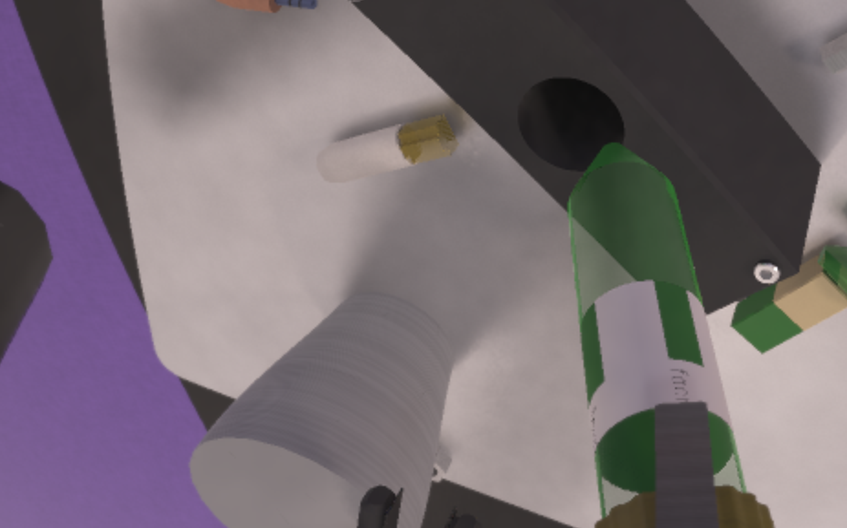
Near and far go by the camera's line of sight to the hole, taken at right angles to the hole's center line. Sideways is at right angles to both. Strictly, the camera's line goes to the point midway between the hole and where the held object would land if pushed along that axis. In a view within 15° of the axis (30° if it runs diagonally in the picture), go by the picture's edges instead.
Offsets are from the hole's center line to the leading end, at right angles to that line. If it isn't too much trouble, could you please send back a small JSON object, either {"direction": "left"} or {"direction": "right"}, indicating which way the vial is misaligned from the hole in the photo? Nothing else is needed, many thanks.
{"direction": "right"}

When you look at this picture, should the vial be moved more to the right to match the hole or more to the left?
left

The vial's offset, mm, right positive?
11.6 mm

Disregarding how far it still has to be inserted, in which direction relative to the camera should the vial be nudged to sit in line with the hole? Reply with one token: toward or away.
away

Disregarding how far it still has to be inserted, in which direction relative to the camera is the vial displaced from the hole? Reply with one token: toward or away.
toward

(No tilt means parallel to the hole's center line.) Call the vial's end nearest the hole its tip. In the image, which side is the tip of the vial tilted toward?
Left

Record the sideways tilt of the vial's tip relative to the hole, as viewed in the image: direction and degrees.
Left, 19.0°

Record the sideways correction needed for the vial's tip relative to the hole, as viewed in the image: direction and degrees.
Right, 19.0°
